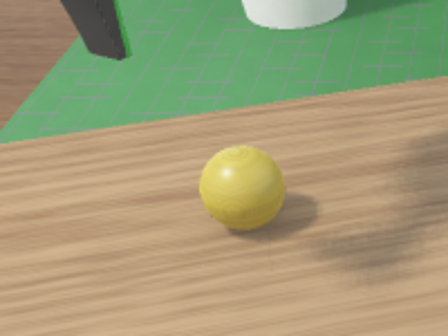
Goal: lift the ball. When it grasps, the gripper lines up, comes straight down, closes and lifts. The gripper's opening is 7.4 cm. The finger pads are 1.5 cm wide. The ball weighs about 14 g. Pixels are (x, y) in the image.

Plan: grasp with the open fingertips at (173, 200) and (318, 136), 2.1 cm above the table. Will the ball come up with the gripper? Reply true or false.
true
